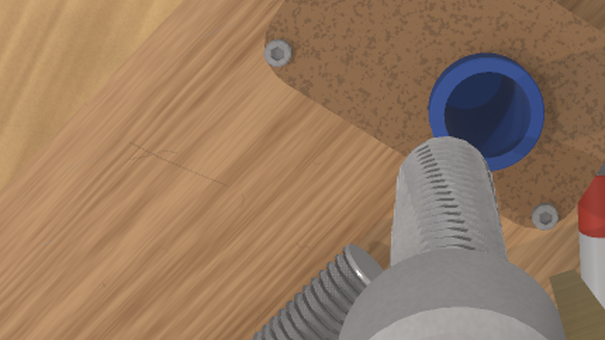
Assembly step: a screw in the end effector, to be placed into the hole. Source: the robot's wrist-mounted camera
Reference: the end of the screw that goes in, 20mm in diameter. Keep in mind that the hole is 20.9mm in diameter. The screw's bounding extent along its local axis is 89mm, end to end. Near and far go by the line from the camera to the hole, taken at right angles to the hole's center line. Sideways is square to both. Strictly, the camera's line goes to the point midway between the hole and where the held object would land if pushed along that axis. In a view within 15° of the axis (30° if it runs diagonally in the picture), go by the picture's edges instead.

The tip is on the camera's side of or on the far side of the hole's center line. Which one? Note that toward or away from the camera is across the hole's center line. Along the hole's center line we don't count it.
far side
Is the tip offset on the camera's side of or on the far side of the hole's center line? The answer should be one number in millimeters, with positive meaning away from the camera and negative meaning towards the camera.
+2.0
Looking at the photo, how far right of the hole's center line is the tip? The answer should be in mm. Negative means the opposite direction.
-14.1
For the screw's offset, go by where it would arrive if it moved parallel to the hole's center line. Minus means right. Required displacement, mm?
-14.1 mm
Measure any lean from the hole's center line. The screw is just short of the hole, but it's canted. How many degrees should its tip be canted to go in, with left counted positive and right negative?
+4°
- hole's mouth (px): x=487, y=115
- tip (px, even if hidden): x=444, y=181
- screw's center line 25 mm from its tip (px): x=446, y=228
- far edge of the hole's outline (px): x=502, y=154
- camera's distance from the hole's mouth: 22.7 cm
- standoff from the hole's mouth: 28.5 mm
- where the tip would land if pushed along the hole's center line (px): x=435, y=143
